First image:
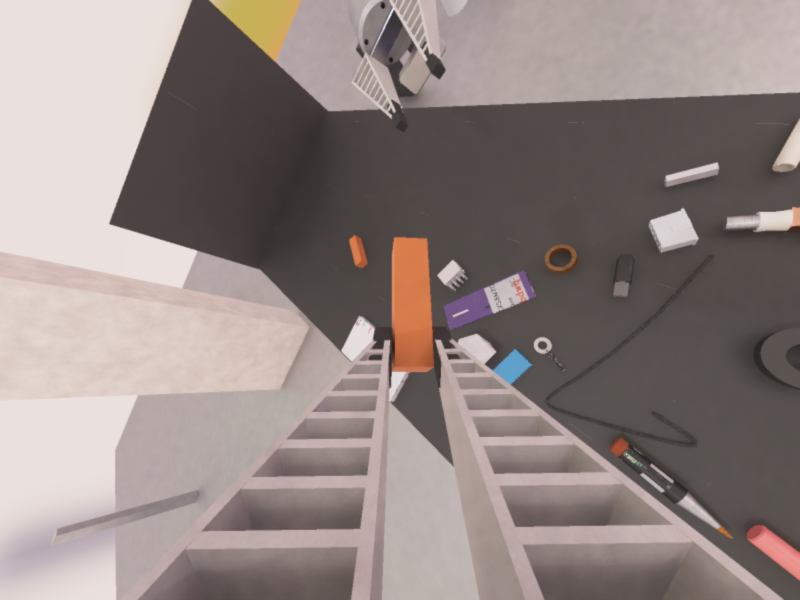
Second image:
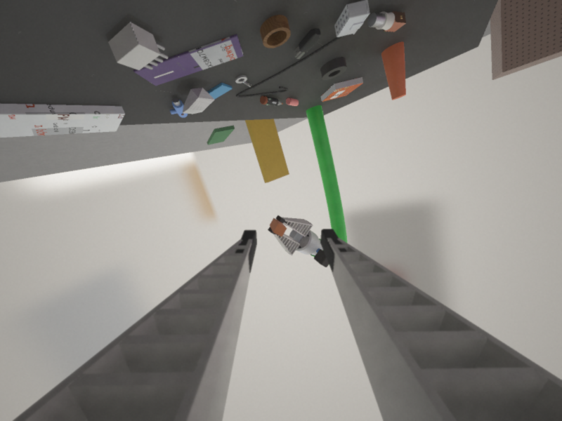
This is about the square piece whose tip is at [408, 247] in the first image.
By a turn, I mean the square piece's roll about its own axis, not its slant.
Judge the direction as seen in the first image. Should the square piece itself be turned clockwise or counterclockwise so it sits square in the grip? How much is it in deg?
counterclockwise, 5°

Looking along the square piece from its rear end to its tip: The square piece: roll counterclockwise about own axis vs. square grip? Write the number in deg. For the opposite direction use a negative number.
-5

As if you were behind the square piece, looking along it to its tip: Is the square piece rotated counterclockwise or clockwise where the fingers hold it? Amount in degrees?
clockwise, 5°
